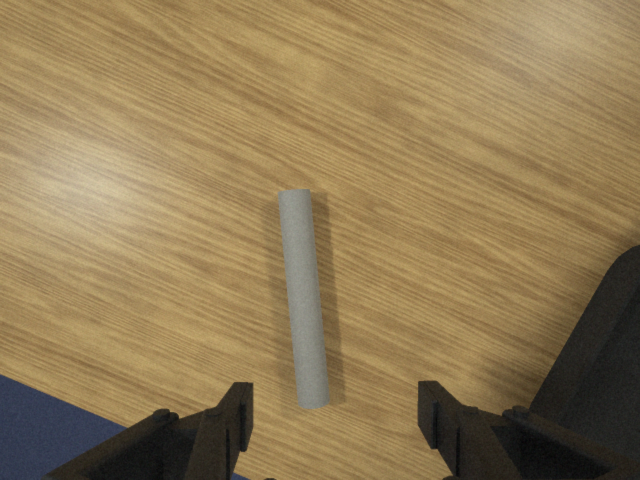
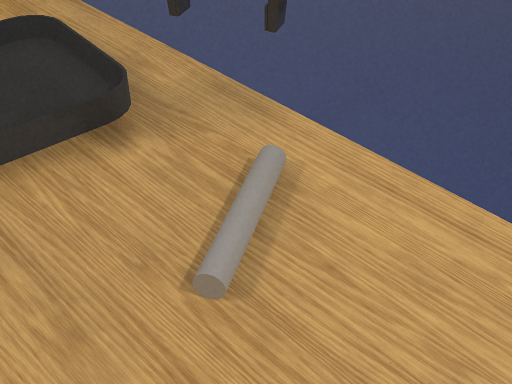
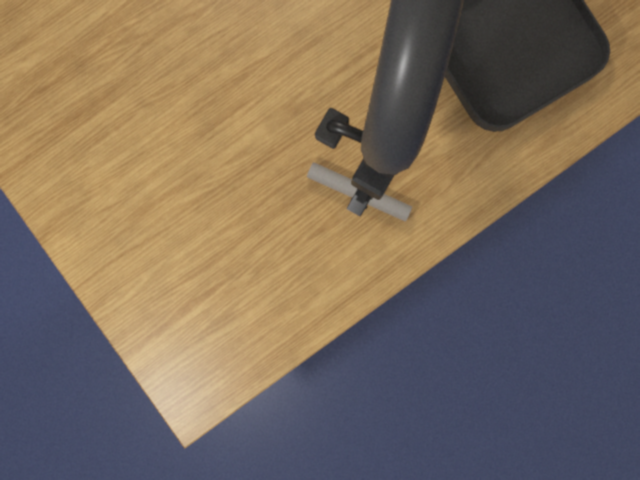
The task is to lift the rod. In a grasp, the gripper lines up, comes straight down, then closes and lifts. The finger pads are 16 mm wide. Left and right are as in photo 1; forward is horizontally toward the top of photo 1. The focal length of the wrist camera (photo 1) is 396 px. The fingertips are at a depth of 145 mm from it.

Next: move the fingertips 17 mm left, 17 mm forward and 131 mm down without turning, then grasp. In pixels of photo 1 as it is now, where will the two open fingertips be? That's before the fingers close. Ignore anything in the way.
(255, 295) and (342, 295)

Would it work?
No.

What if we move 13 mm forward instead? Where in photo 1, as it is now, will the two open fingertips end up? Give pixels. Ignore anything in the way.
(253, 368) and (417, 367)

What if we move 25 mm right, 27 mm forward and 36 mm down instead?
(319, 308) and (449, 308)
